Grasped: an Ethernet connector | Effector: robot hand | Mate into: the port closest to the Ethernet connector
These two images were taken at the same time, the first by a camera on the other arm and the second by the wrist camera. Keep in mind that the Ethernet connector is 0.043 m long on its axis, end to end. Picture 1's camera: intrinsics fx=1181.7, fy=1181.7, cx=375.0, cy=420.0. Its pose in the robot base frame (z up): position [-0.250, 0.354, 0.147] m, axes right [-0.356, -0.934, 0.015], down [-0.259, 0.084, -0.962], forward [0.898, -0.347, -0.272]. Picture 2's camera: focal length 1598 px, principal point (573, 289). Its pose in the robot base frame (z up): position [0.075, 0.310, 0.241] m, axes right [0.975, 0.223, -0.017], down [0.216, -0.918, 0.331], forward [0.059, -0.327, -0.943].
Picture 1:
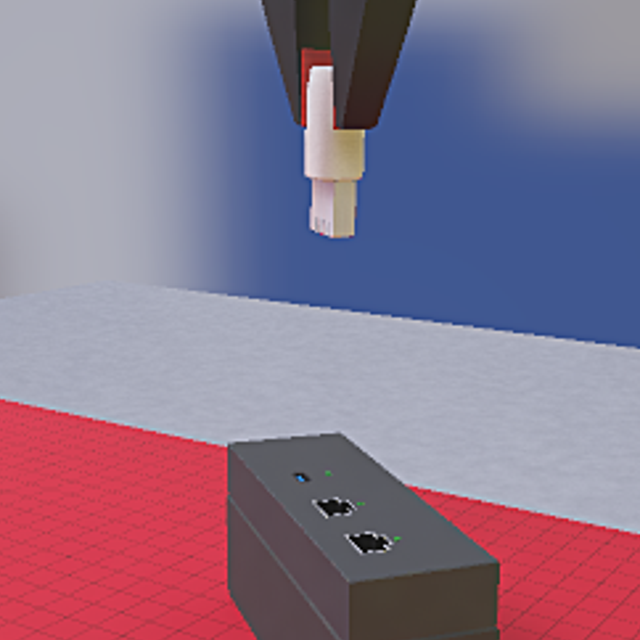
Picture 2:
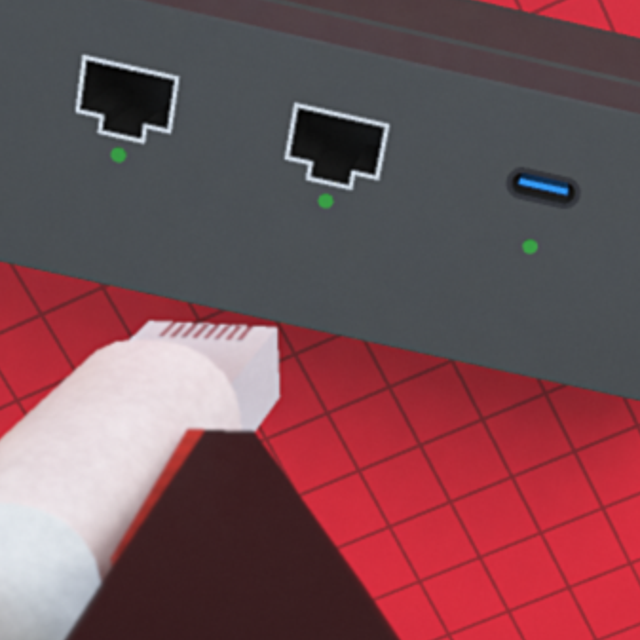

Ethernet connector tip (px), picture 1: (332, 233)
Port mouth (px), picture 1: (332, 507)
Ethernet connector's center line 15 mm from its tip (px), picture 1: (333, 177)
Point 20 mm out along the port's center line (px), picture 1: (332, 440)
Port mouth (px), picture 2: (336, 141)
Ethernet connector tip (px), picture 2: (215, 358)
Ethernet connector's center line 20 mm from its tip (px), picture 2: (136, 448)
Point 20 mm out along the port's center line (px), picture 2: (311, 181)
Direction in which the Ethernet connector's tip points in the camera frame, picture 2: [0.10, -0.31, 0.95]
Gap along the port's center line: 78 mm
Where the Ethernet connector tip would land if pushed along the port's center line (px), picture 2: (346, 144)
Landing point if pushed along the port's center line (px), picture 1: (330, 506)
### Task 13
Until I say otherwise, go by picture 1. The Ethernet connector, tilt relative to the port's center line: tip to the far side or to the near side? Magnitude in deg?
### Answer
4° to the far side
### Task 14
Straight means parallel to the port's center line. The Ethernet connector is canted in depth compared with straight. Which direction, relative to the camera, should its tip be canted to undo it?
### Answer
Toward the camera
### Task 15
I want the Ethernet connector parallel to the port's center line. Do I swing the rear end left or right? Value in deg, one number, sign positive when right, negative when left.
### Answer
-1
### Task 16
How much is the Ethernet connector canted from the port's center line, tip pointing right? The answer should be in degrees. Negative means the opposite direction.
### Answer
-1
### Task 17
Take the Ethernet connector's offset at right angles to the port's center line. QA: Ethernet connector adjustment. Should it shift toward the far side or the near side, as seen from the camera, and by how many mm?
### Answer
Near side, 1 mm
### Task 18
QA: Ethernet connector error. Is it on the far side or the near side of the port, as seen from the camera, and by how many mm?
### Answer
Far side, 1 mm
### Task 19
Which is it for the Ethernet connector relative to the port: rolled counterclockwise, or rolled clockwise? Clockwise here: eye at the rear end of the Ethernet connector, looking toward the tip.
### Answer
Counterclockwise
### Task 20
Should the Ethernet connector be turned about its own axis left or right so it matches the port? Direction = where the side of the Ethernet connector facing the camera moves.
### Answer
Left
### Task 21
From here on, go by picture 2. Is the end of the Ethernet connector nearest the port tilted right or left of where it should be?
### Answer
right
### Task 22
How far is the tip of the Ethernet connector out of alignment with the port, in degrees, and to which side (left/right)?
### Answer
5 degrees, right
